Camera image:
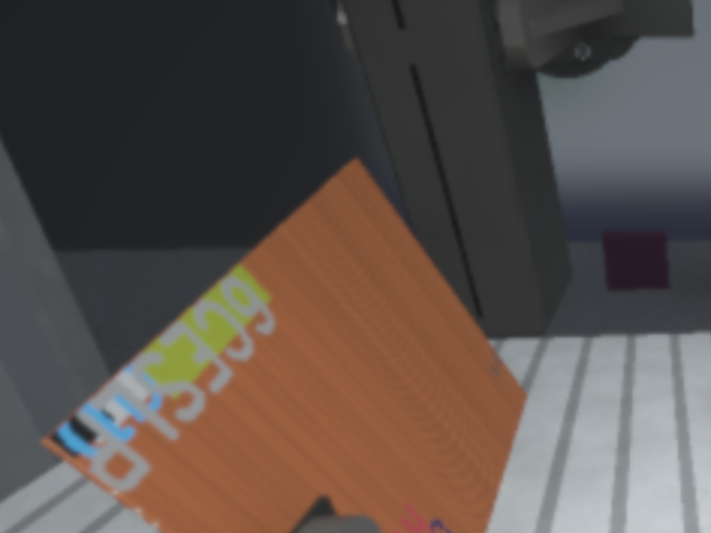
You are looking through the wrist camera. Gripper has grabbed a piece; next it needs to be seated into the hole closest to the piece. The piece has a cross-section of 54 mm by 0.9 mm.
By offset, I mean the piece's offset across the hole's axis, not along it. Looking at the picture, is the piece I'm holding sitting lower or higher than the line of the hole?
lower
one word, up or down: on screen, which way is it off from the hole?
down
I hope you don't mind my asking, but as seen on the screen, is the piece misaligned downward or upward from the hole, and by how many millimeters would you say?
Downward, 7.8 mm
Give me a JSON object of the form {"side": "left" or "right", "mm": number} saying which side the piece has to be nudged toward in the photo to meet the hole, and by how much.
{"side": "left", "mm": 7.4}
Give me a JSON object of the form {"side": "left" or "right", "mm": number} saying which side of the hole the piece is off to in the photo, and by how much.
{"side": "right", "mm": 7.4}
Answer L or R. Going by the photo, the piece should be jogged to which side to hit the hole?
L
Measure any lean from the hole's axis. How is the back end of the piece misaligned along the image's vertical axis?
Tilted down
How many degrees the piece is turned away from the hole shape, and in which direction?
20° counterclockwise
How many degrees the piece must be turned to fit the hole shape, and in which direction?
20° clockwise
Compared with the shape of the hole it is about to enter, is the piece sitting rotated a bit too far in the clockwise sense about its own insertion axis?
No
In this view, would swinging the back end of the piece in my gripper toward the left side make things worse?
No
